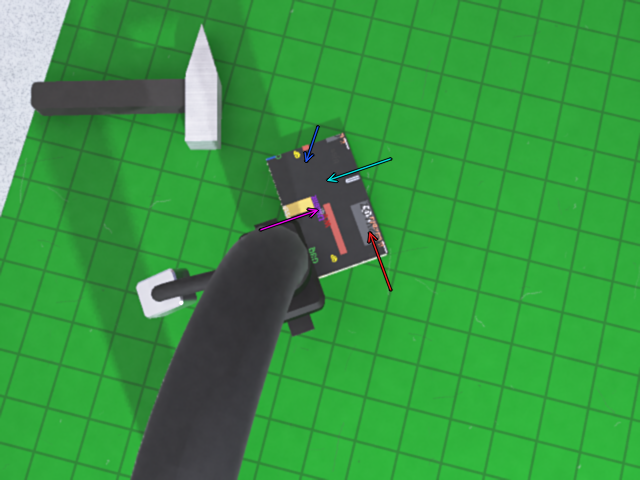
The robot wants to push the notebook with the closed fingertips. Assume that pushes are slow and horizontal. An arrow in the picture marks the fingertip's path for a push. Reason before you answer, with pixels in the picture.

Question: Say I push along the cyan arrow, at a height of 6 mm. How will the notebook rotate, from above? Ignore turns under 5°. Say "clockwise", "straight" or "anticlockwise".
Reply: Center of mass: (326, 206)
Path: (390, 158) to (328, 180)
Looking along the push, its line passes 25 mm right of the center of mass.
Pushing on the right turns it counterclockwise.
Answer: anticlockwise
